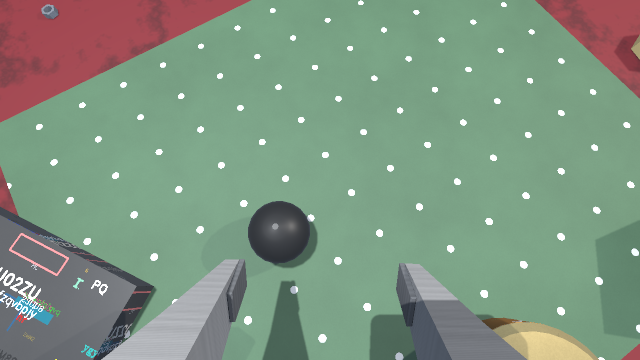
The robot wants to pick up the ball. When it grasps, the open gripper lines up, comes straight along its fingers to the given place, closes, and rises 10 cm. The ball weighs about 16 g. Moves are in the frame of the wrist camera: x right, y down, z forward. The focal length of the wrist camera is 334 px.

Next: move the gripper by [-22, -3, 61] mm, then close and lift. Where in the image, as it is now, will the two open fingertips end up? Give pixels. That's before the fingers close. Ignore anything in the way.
[231, 240] and [337, 242]

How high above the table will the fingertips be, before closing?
16 mm

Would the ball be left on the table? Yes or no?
No

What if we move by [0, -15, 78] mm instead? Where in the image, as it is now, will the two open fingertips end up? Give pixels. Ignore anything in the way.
[272, 217] and [370, 219]

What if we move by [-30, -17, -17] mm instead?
[156, 239] and [327, 243]

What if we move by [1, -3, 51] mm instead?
[267, 243] and [379, 246]
